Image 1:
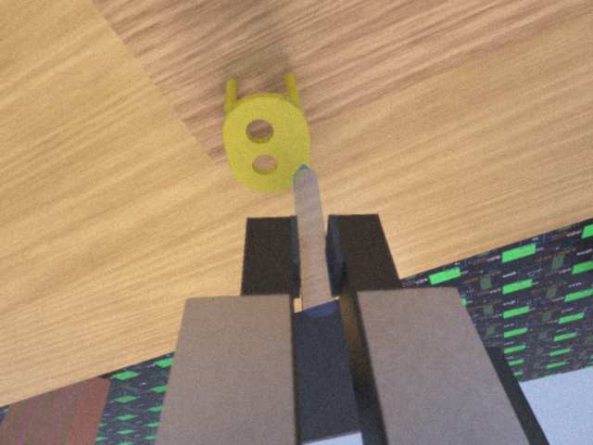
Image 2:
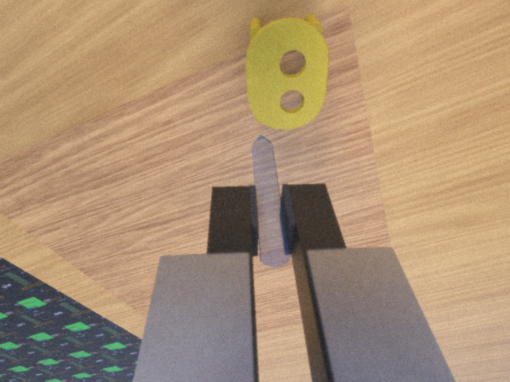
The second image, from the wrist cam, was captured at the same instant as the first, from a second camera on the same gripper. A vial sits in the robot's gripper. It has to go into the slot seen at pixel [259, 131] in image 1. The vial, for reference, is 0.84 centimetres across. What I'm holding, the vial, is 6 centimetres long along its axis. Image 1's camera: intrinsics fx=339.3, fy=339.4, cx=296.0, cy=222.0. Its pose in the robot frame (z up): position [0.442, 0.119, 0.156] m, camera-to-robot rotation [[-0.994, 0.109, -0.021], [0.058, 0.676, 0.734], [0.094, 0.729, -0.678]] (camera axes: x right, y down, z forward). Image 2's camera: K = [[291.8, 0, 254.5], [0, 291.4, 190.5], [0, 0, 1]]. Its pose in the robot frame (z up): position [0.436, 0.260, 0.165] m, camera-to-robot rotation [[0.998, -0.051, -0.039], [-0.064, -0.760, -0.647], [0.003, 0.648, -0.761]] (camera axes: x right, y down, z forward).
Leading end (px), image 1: (303, 166)
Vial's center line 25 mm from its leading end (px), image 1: (308, 211)
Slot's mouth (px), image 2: (292, 102)
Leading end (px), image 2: (261, 137)
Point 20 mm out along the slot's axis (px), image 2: (296, 120)
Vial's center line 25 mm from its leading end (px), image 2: (265, 175)
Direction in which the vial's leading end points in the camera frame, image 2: [-0.05, -0.69, 0.72]
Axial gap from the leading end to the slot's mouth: 29.2 mm
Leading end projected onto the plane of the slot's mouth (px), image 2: (260, 107)
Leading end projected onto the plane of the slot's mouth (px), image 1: (296, 124)

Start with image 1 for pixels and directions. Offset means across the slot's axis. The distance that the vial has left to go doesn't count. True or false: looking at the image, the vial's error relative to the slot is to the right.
True

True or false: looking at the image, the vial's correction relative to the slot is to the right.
False

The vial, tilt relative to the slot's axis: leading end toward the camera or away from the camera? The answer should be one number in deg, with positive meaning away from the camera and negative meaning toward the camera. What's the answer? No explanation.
3

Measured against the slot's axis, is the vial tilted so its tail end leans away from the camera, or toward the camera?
Toward

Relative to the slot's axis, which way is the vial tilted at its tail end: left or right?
Left

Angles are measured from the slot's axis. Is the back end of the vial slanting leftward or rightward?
It slants leftward.

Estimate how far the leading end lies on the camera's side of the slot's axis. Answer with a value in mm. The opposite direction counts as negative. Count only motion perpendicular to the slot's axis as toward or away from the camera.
1.9

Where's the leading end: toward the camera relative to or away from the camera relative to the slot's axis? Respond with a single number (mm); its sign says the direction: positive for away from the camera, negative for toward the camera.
-1.9

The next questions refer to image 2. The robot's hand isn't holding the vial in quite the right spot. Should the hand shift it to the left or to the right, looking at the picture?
It should shift it to the right.

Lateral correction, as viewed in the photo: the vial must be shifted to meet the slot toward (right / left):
Right
